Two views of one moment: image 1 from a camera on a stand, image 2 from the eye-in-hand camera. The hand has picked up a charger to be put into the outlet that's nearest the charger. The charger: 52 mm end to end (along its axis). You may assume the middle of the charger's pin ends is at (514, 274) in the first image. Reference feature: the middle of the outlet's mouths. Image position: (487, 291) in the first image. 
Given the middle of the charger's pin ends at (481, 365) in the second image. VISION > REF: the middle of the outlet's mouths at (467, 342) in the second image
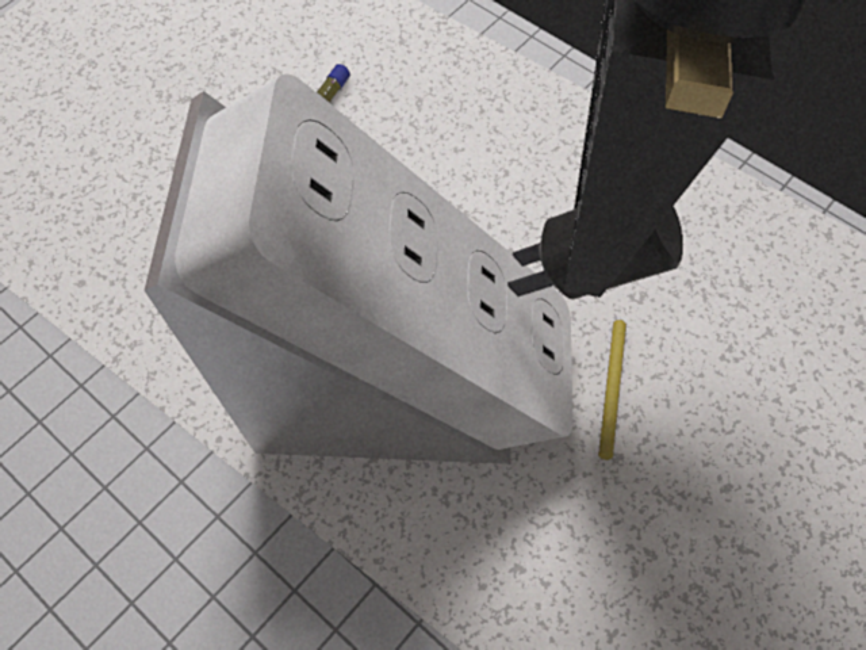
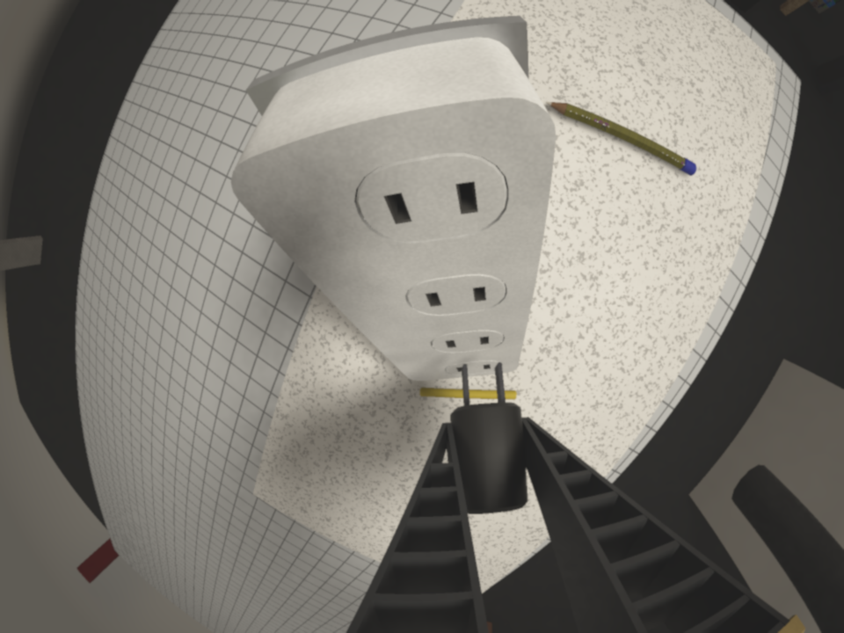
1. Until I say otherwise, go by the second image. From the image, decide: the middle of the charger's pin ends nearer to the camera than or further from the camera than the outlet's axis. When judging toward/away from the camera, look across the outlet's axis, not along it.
Further
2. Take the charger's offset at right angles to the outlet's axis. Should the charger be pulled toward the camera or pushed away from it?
pulled
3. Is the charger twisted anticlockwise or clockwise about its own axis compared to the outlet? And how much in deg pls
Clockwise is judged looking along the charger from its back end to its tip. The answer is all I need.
11° clockwise
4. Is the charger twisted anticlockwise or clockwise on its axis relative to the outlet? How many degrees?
11° clockwise
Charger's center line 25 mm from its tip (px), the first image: (583, 251)
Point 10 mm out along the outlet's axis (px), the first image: (514, 283)
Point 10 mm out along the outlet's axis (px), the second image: (469, 368)
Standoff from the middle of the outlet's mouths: 8.9 mm
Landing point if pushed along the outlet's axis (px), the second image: (479, 342)
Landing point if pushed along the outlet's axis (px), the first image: (491, 282)
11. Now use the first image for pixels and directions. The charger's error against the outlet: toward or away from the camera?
Away
